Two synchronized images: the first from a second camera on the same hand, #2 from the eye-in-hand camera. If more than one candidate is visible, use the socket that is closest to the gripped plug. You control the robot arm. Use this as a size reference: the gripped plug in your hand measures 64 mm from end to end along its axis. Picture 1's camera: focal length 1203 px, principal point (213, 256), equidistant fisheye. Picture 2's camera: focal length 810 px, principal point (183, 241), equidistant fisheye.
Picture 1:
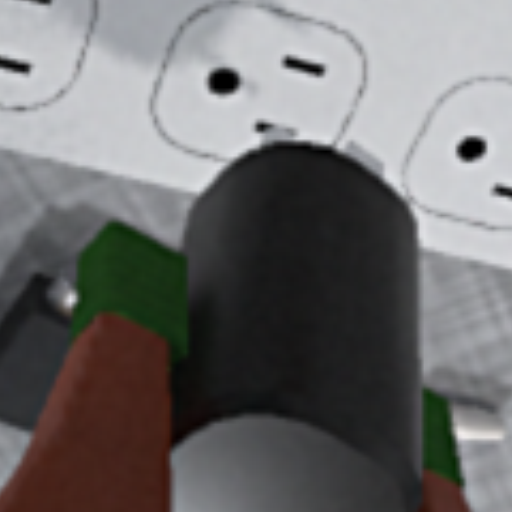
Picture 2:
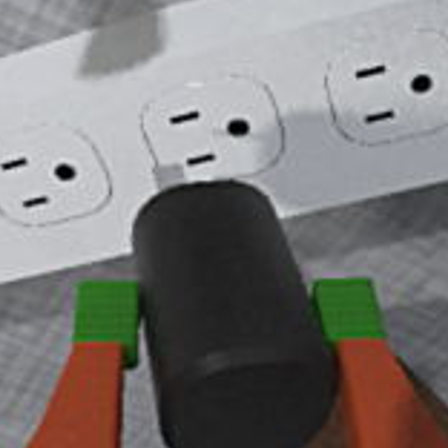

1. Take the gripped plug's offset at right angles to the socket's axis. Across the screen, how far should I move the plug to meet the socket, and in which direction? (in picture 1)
5.7 mm to the left
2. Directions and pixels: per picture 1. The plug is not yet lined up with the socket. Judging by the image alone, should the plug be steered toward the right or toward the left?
Toward the left
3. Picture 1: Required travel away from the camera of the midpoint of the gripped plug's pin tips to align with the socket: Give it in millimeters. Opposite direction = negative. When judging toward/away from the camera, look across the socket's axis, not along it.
-2.2
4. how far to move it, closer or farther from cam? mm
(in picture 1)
closer, 2.2 mm
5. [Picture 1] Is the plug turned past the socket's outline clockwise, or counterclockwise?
clockwise
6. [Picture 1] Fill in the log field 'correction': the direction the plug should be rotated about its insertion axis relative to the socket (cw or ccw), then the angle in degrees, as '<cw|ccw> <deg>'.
ccw 18
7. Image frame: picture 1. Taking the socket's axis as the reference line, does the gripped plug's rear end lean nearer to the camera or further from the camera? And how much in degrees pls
nearer, 3 degrees
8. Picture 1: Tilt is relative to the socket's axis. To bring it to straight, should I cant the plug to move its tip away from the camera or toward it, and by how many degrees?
Tip toward the camera, 3°
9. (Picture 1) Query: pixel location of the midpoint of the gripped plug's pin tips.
(309, 160)
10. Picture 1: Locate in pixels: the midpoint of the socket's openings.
(259, 90)
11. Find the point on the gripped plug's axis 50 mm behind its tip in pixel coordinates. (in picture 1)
(283, 409)
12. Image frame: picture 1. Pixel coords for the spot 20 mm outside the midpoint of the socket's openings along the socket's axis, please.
(270, 166)
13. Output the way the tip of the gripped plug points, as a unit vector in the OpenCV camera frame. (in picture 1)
[0.12, -0.63, 0.77]
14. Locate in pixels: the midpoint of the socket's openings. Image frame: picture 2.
(214, 133)
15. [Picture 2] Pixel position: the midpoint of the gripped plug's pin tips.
(190, 189)
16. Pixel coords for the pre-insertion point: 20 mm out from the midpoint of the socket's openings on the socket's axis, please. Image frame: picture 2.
(216, 188)
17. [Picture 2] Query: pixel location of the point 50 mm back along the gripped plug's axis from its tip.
(234, 354)
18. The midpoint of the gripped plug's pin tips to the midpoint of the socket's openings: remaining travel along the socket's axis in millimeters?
17.2 mm
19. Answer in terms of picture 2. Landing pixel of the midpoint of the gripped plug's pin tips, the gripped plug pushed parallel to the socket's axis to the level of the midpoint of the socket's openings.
(190, 142)
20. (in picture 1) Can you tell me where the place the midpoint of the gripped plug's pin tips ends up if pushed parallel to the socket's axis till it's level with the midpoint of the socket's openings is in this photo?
(296, 96)
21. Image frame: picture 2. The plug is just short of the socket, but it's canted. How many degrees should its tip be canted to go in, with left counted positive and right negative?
-9°
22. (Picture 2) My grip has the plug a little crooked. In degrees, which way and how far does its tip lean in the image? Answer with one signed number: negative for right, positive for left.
9°
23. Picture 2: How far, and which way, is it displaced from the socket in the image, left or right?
5.6 mm left
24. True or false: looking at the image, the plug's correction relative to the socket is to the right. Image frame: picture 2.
True
